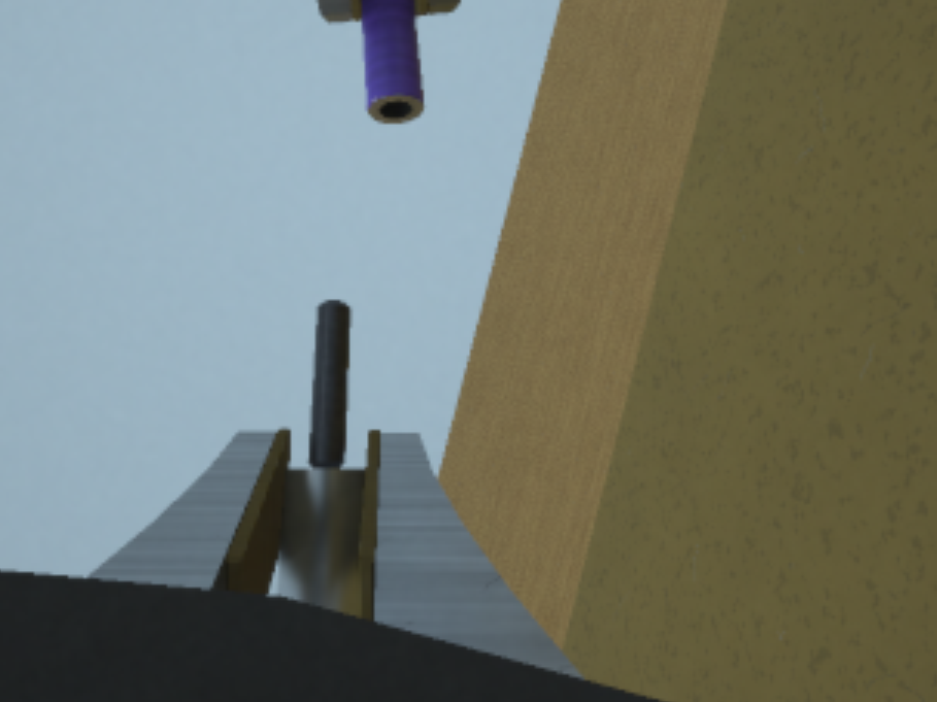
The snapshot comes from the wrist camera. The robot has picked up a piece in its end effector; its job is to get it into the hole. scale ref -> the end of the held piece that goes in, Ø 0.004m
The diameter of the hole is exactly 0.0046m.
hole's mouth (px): x=395, y=109
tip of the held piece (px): x=334, y=302
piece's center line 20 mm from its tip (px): x=325, y=489
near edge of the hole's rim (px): x=396, y=100
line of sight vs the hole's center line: 59°
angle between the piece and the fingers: 65°
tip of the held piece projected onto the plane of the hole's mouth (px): x=329, y=117
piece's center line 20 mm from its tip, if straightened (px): x=339, y=489

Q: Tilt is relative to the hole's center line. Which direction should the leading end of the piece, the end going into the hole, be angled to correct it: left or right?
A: left

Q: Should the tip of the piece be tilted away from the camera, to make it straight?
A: Yes

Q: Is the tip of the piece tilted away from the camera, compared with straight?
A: No
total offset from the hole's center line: 9 mm
